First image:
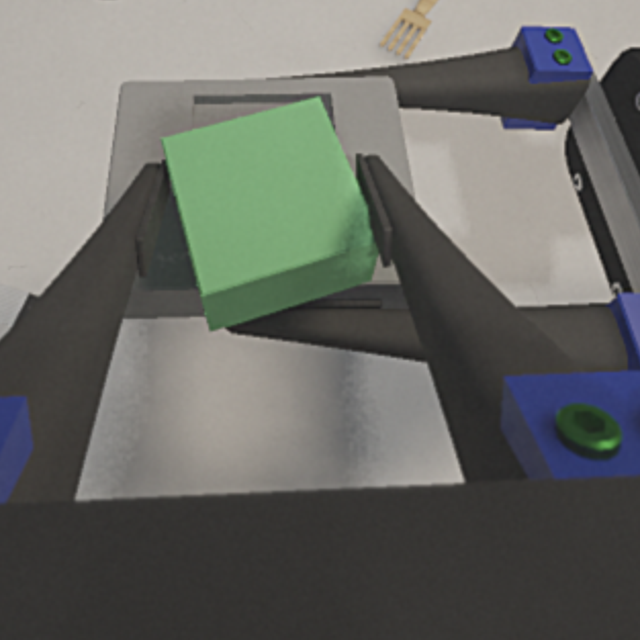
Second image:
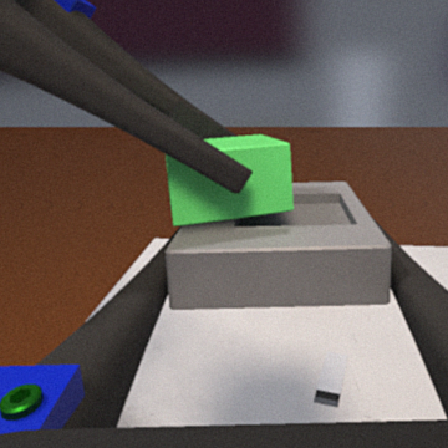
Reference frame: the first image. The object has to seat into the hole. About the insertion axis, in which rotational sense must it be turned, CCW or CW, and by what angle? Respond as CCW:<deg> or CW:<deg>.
CW:15

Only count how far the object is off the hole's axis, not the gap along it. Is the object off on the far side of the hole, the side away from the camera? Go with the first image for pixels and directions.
No

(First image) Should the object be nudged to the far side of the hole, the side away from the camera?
Yes

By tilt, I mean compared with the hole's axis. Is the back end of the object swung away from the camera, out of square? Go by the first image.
No

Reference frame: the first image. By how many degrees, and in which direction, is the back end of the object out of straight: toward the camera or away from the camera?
2°, toward the camera

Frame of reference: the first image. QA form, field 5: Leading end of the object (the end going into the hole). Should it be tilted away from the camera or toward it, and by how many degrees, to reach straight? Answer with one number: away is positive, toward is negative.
-2°

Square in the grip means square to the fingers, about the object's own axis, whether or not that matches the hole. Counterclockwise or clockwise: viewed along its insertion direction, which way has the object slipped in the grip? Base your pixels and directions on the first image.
It has slipped counterclockwise in the grip.

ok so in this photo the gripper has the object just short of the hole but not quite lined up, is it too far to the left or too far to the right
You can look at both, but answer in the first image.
too far to the right

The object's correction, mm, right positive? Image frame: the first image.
-0.9 mm
